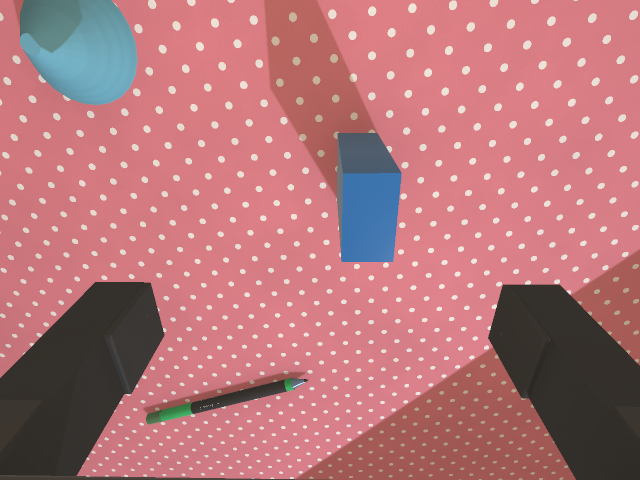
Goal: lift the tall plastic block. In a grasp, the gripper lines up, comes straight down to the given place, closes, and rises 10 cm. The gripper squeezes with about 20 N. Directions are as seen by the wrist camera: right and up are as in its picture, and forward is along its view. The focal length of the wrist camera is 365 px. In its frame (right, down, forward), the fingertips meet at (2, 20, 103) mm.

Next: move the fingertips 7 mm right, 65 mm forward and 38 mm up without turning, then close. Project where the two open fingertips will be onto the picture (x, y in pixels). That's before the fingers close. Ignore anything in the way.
(235, 200) and (442, 201)

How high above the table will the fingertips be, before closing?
38 mm

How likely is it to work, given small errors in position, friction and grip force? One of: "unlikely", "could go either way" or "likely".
likely

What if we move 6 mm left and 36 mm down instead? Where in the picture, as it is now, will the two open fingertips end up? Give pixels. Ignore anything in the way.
(138, 436) and (473, 441)

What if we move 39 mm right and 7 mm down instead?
(296, 335) and (633, 337)
